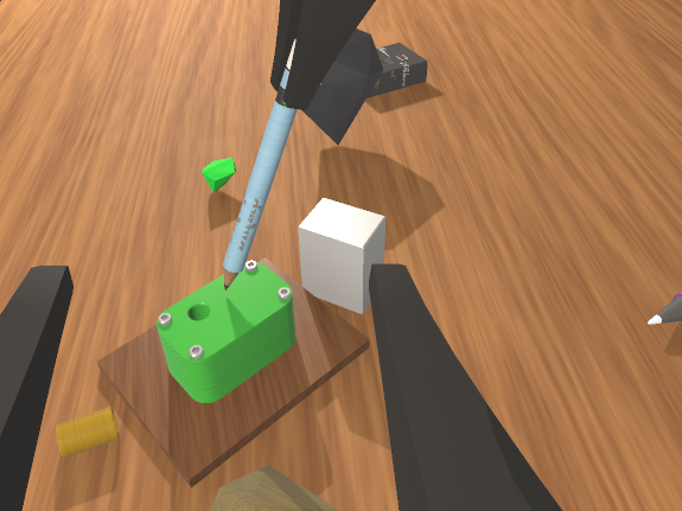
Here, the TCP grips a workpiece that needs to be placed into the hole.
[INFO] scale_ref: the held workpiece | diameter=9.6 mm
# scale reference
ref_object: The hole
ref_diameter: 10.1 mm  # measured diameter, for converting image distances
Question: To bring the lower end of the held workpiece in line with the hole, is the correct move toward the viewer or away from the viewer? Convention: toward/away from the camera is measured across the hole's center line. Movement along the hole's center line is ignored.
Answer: toward

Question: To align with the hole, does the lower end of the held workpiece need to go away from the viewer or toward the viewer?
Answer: toward

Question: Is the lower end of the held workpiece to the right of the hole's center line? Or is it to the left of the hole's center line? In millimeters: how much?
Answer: 13.7 mm right

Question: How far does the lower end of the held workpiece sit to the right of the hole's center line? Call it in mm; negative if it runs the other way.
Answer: 13.7

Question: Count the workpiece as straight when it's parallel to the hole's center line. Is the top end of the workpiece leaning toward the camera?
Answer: No

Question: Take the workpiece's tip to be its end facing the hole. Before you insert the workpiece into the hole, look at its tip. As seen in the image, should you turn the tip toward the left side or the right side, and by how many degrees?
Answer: The right side, 22 degrees

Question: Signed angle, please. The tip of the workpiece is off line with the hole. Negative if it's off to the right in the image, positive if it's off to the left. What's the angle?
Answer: 22°
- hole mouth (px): (199, 311)
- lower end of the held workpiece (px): (225, 289)
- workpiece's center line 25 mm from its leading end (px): (239, 246)
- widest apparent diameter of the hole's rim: 22 px
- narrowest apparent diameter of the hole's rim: 16 px
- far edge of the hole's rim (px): (197, 303)
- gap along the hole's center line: 2.1 mm
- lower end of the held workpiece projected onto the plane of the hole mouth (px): (226, 292)
